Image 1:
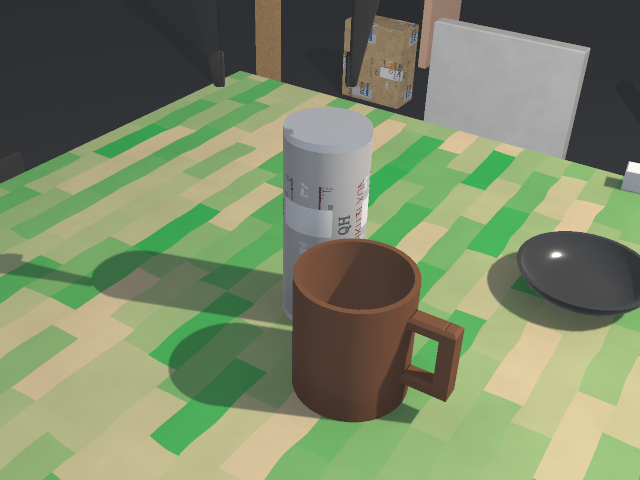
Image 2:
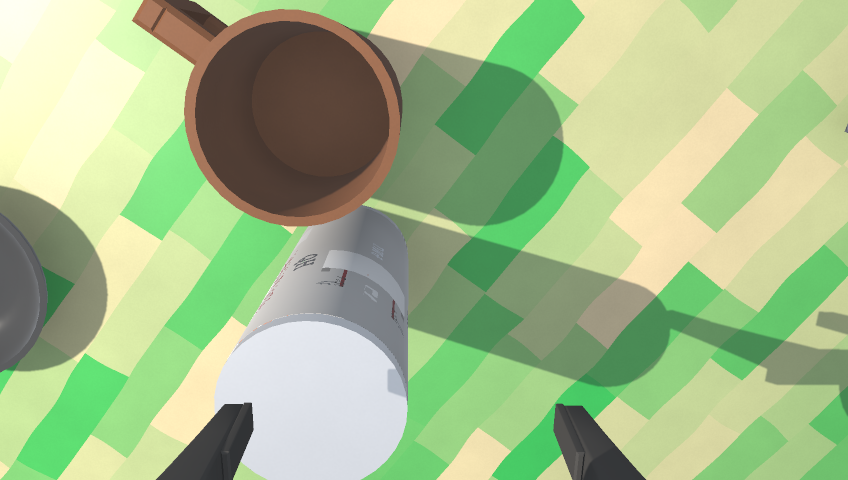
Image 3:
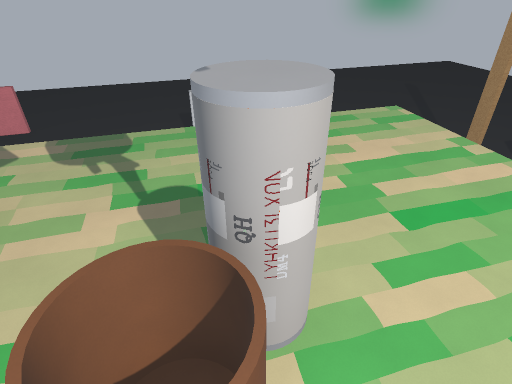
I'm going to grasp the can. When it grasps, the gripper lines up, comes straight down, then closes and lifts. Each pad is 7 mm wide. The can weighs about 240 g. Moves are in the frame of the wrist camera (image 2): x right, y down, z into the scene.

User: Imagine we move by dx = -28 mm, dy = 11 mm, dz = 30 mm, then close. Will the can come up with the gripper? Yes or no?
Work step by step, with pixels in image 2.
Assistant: Open fingertips: (180, 424) and (426, 425)
Their height above the table: 140 mm
Way in: clear.
Between the pads: nothing. They close 6 mm short of it.
Answer: No

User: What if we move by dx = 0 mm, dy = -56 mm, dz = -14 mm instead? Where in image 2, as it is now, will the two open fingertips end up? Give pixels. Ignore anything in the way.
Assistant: (232, 142) and (569, 147)

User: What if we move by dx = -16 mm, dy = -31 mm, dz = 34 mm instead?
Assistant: (231, 265) and (470, 267)

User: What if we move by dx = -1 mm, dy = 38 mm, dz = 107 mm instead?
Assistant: (327, 432) and (492, 432)

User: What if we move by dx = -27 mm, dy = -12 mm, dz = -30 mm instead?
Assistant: (41, 396) and (432, 398)
